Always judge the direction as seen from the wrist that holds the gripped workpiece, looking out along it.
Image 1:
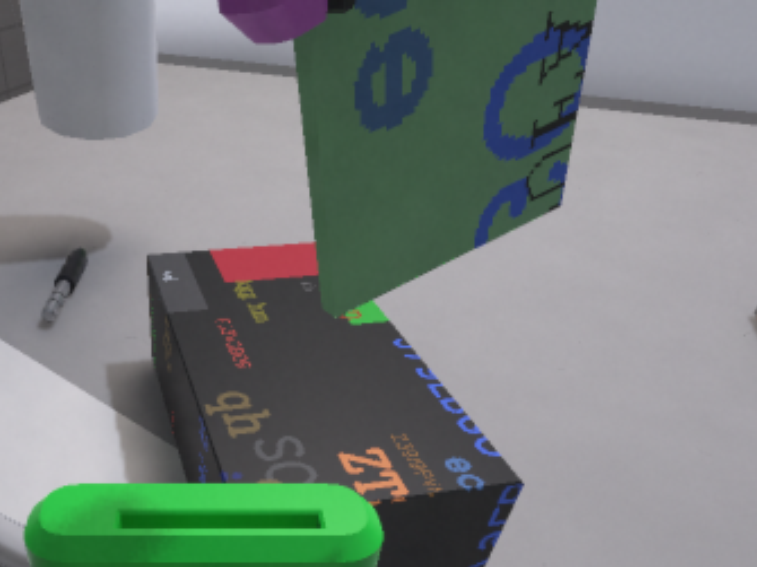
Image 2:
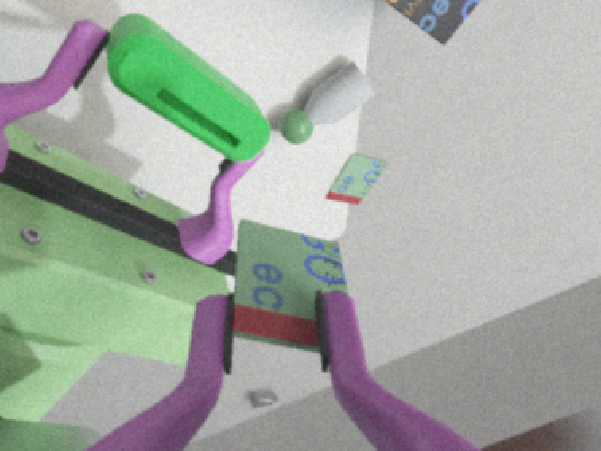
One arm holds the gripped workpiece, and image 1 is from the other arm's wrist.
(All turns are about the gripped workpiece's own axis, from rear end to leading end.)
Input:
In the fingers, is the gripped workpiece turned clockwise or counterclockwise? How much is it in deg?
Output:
19° clockwise
